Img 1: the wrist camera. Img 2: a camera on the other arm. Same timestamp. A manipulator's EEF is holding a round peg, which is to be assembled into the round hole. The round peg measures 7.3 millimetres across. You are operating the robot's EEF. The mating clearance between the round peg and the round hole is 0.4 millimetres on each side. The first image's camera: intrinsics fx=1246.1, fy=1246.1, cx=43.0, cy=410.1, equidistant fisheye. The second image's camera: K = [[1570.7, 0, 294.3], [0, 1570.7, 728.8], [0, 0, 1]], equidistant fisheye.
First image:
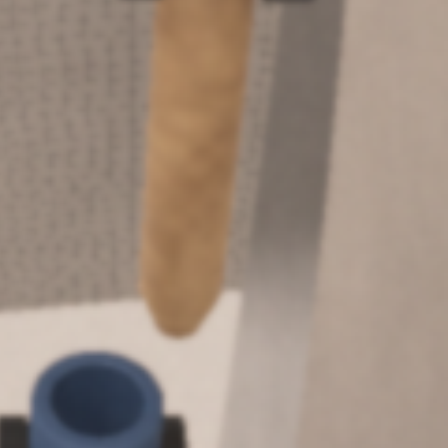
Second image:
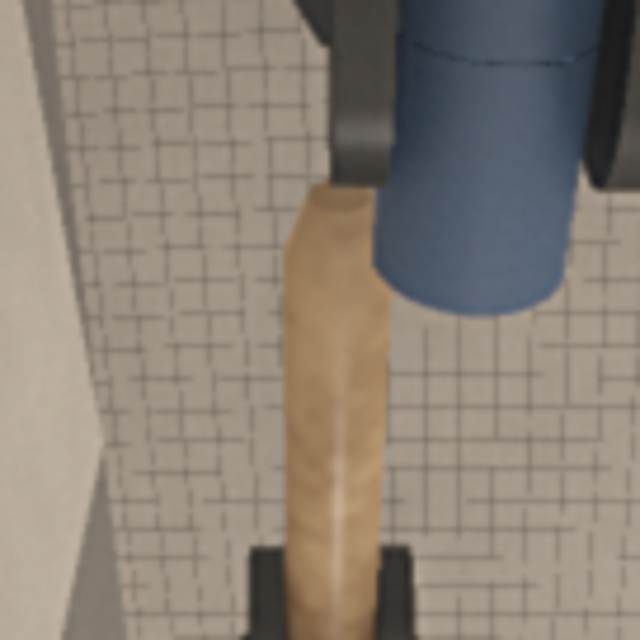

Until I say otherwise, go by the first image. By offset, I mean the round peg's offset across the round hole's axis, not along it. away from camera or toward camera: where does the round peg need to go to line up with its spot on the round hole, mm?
toward camera, 9.5 mm

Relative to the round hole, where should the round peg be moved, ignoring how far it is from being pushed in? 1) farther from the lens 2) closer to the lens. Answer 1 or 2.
2

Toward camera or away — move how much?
9.5 mm toward the camera.

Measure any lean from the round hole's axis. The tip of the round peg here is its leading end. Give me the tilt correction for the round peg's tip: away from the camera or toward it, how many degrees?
Away from the camera, 2°

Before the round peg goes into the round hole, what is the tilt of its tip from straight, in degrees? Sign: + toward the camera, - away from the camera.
+2°

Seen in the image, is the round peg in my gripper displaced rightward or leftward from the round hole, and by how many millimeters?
Rightward, 6.2 mm

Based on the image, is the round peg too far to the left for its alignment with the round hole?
No

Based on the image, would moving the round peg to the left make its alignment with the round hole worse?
No

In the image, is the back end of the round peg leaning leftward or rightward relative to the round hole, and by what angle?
Leftward, 2°
